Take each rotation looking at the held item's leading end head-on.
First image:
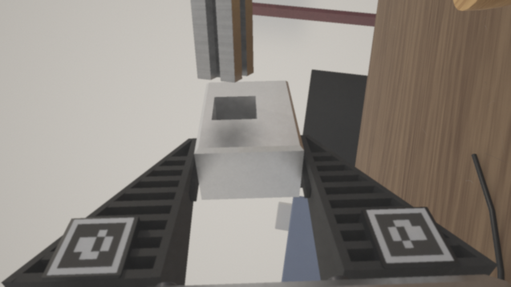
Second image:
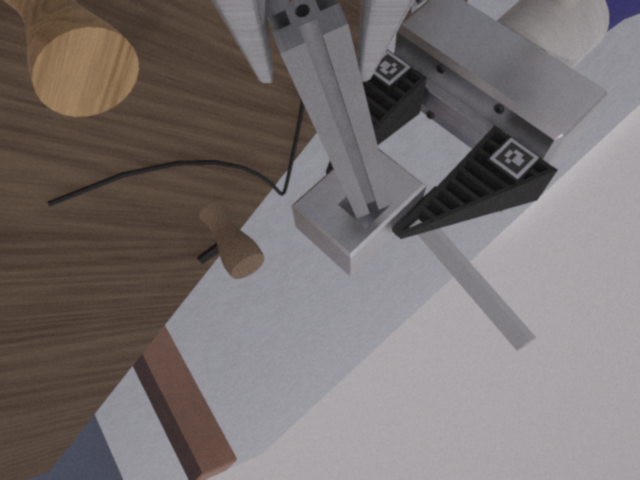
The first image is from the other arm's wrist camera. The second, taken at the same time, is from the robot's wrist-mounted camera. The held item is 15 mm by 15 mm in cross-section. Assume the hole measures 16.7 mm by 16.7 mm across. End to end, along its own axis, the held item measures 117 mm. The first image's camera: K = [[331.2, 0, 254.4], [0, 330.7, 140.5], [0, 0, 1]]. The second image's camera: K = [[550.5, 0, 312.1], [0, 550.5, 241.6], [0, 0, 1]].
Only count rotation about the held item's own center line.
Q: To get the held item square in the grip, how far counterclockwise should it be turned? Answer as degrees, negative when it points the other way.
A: +18
